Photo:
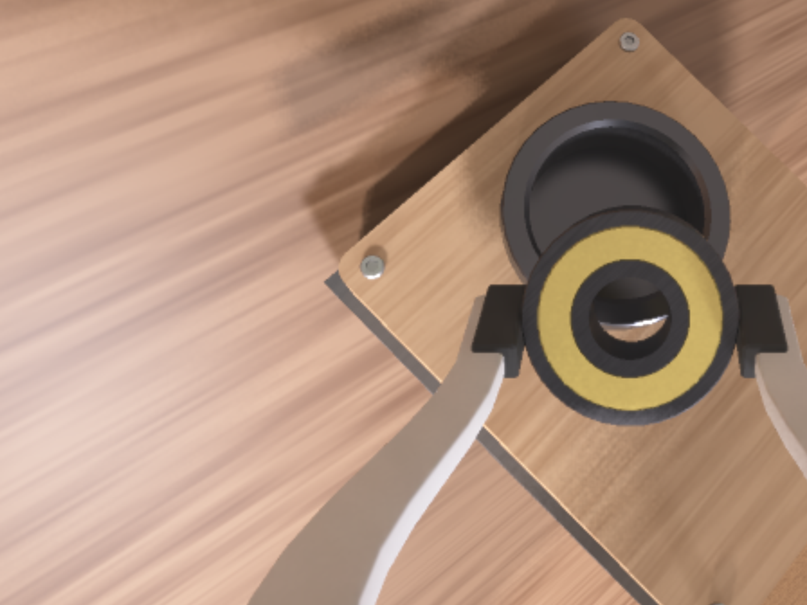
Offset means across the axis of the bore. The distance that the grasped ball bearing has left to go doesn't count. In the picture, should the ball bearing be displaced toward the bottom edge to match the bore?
No
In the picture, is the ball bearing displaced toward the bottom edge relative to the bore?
Yes
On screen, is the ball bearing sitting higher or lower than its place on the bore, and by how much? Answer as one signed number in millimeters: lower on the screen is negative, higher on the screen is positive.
-20.5 mm
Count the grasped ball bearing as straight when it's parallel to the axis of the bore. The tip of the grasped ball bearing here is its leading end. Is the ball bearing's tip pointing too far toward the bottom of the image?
No
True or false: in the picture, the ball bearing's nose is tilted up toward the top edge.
True
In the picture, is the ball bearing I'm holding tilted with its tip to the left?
No
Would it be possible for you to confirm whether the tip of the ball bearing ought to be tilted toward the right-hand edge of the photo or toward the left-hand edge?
It ought to be tilted toward the left-hand edge.
